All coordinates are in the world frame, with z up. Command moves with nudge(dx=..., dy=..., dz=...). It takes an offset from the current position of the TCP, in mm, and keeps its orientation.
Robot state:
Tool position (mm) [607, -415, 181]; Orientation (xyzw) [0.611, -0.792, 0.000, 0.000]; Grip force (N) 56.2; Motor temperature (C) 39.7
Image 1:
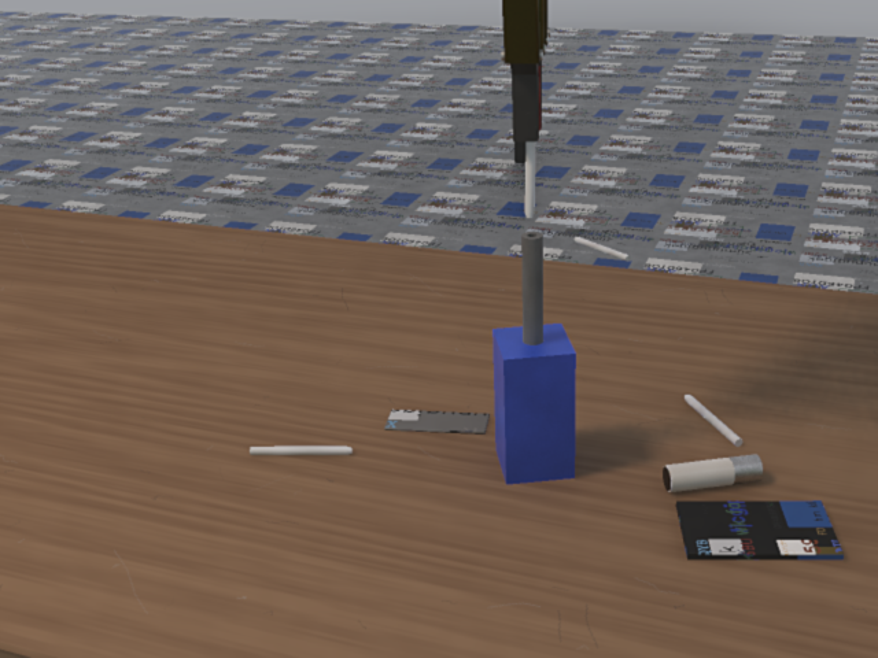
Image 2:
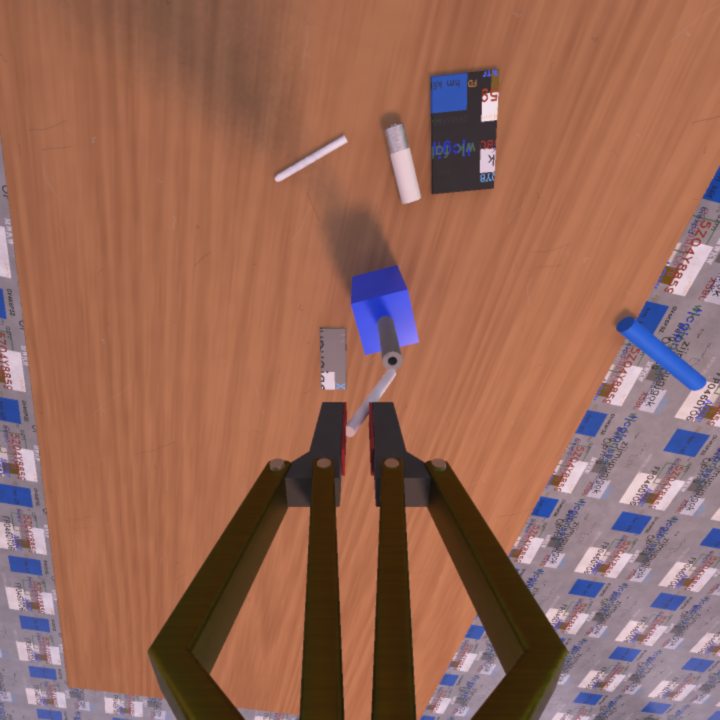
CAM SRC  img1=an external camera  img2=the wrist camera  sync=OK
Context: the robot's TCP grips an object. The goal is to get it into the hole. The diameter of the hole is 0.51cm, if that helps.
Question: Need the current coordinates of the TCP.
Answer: [607, -415, 181]
